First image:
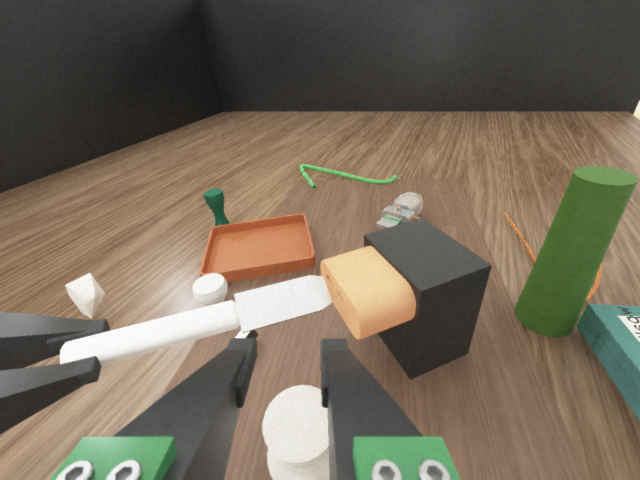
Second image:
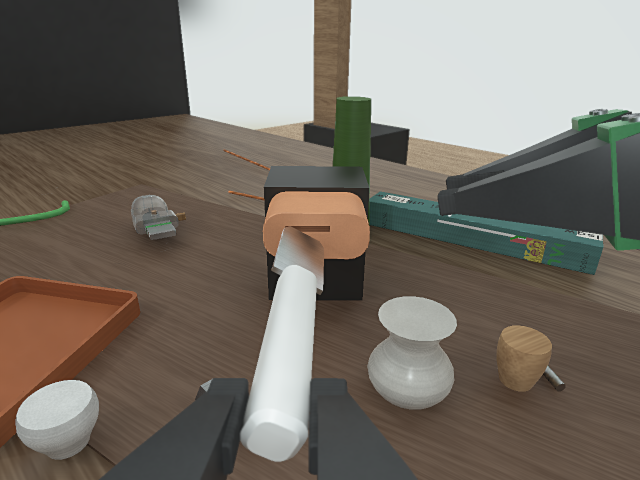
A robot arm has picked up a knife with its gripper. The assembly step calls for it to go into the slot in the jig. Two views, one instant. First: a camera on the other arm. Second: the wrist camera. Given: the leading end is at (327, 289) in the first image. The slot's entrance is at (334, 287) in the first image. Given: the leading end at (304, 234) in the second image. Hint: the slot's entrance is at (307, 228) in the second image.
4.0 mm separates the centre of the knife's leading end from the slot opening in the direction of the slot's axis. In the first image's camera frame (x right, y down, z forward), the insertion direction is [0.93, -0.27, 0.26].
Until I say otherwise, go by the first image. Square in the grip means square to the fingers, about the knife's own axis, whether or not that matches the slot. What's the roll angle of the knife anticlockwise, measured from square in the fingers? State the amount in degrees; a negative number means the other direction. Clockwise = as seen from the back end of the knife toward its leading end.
-28
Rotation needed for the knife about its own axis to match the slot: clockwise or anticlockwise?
Anticlockwise
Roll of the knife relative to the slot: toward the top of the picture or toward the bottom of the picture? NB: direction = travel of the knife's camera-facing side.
Down
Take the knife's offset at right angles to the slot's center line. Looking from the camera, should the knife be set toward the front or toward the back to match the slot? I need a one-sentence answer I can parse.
It should be set toward the front.
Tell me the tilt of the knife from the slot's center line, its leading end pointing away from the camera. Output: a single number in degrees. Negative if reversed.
+1
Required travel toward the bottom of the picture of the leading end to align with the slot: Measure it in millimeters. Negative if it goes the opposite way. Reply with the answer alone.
0.0
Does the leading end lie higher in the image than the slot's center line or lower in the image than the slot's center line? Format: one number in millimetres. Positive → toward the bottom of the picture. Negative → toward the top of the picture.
0.0
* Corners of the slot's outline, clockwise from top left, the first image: (326, 273), (342, 297), (342, 301), (327, 277)
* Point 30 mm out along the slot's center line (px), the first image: (287, 302)
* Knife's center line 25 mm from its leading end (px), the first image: (288, 299)
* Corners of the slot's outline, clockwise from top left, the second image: (284, 225), (330, 226), (329, 232), (285, 231)
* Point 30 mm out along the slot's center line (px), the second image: (306, 254)
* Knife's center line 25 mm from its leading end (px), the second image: (301, 252)
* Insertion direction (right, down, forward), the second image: [-0.01, -0.42, 0.91]
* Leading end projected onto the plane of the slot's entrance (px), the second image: (304, 231)
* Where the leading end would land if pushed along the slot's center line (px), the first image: (333, 287)
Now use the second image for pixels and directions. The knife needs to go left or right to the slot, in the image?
Right
